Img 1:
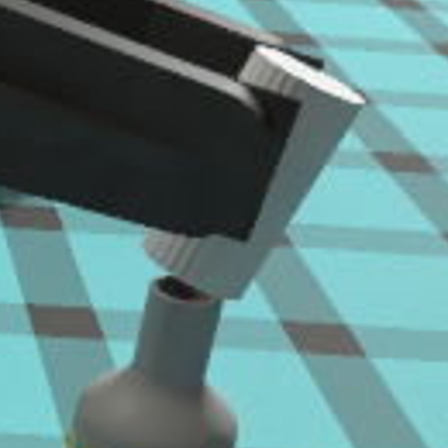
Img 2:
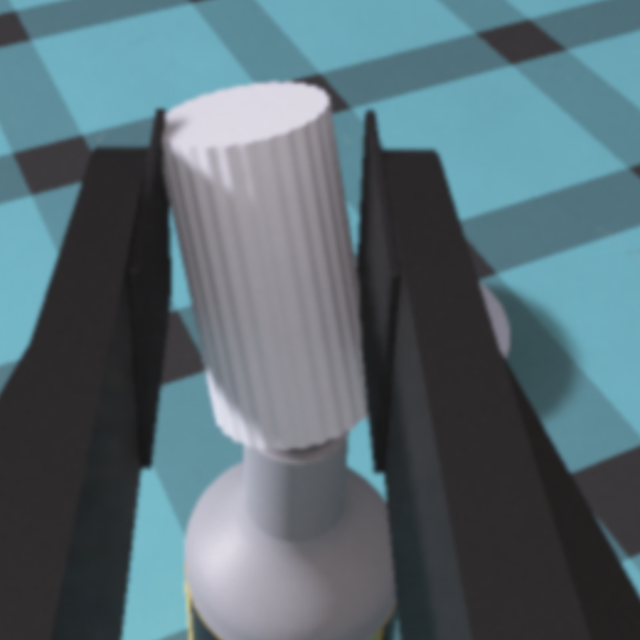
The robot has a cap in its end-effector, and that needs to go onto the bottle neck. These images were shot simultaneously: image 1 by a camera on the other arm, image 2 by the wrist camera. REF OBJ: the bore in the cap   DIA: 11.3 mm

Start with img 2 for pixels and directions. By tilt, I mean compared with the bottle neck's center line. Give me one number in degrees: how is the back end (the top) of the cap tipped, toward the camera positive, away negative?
-16.4°
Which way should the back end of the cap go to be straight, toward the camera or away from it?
Toward the camera, by 16.4°.
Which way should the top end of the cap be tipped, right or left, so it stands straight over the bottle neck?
It should be tipped right.
